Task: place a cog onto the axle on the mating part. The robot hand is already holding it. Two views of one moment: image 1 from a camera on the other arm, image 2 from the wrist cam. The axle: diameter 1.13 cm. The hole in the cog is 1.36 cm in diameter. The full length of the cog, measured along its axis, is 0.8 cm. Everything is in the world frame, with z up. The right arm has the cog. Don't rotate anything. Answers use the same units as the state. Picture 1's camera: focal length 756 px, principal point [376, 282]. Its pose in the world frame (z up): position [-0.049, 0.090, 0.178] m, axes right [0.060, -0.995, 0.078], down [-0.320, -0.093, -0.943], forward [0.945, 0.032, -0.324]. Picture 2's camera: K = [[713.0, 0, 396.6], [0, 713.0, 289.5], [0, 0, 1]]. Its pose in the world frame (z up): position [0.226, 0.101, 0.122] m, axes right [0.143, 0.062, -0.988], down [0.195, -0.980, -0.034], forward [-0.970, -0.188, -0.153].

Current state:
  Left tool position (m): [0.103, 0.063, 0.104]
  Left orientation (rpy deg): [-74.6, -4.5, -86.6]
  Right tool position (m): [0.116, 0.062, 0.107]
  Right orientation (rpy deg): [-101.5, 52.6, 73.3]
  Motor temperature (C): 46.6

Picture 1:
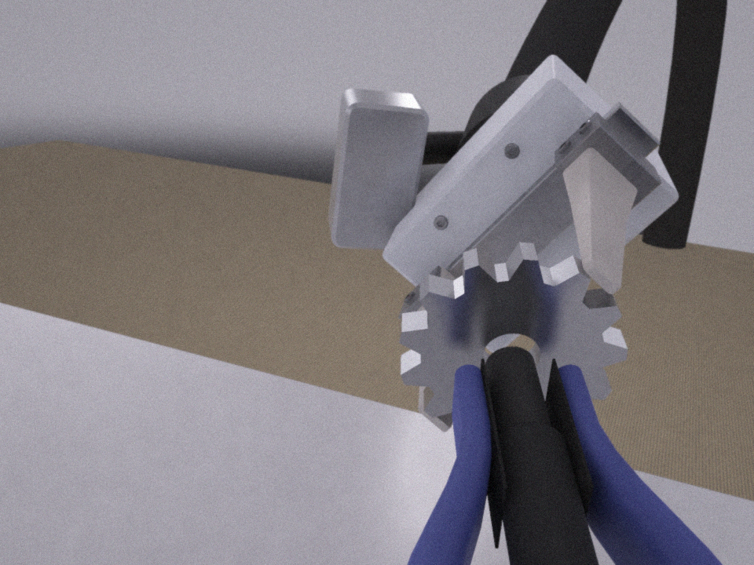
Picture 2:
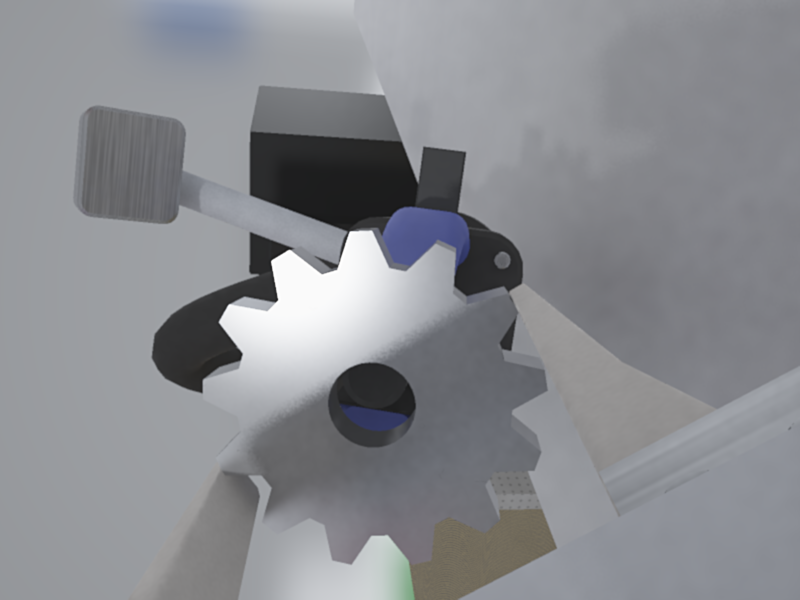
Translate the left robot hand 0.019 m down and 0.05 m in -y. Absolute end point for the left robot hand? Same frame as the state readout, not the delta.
[0.103, 0.013, 0.085]
